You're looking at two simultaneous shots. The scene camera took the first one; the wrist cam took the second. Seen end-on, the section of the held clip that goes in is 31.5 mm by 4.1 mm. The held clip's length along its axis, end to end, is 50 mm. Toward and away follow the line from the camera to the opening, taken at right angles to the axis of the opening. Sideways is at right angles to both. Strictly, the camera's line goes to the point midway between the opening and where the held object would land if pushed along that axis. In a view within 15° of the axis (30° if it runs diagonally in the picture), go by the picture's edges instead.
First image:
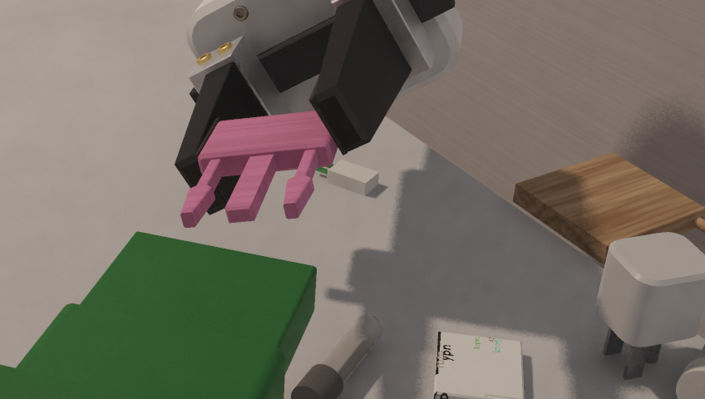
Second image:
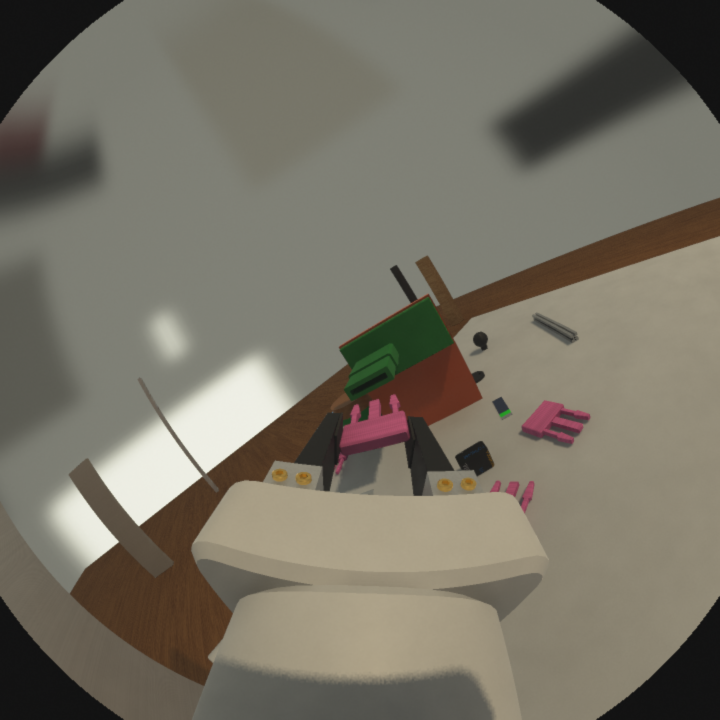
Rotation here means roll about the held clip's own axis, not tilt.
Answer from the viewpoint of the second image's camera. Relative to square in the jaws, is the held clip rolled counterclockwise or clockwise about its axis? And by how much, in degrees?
Counterclockwise, 20°
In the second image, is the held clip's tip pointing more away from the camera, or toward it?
Away
